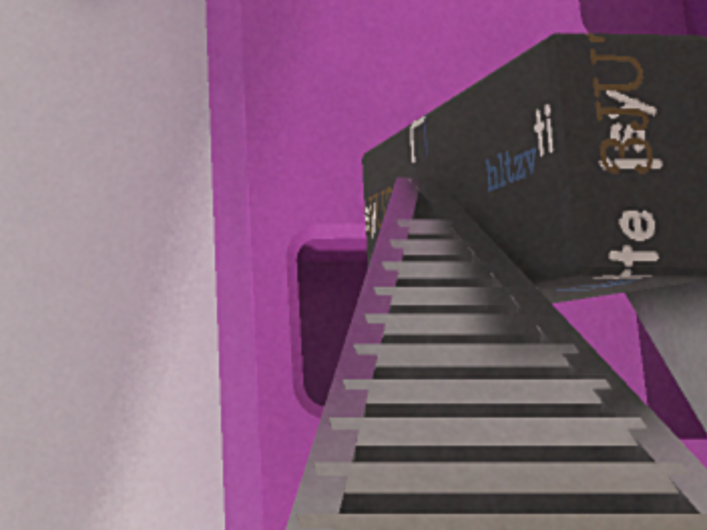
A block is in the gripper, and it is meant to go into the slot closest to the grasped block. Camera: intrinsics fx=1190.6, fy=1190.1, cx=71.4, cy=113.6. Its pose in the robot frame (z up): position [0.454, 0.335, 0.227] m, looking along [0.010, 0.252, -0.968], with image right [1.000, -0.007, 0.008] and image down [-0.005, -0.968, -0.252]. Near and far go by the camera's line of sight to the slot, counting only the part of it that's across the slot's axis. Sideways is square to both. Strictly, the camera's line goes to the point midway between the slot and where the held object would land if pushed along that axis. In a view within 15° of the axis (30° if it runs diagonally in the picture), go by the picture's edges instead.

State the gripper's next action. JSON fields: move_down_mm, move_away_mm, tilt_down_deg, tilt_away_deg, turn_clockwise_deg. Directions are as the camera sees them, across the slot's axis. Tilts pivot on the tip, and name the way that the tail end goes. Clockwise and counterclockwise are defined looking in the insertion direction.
{"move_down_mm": 8.0, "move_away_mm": -3.8, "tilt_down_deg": -3, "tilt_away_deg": -2, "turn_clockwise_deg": 0}

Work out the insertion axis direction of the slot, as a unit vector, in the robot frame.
[0.00, 0.00, -1.00]

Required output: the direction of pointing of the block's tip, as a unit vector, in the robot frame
[-0.06, 0.03, -1.00]

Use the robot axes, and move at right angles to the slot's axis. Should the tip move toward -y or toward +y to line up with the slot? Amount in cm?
-y, 0.9 cm
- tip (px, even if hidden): (422, 232)
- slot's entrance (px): (367, 319)
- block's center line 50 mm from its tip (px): (617, 161)
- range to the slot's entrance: 19.1 cm
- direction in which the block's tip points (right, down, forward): [-0.07, 0.23, 0.97]

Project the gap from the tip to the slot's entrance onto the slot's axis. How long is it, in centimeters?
Hard to tell when looking along the axis: probably 2 to 4 cm. A look from the side would help.
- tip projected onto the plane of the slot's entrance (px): (366, 262)
